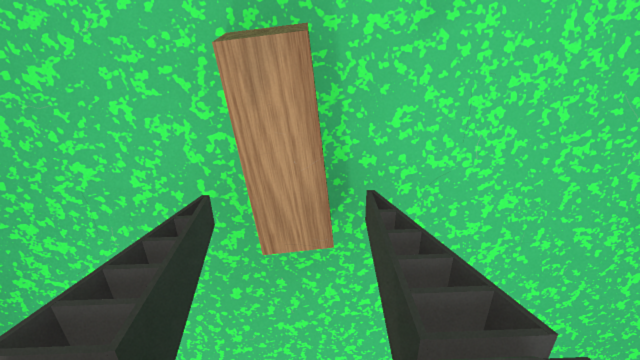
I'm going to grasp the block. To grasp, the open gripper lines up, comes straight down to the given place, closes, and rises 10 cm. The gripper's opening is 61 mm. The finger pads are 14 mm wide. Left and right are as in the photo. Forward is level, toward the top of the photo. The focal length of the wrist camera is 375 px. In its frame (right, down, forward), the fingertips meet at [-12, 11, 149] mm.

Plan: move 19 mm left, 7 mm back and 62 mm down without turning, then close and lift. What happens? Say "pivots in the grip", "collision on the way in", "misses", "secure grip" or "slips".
collision on the way in

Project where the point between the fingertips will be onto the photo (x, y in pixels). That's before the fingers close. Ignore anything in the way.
[260, 158]
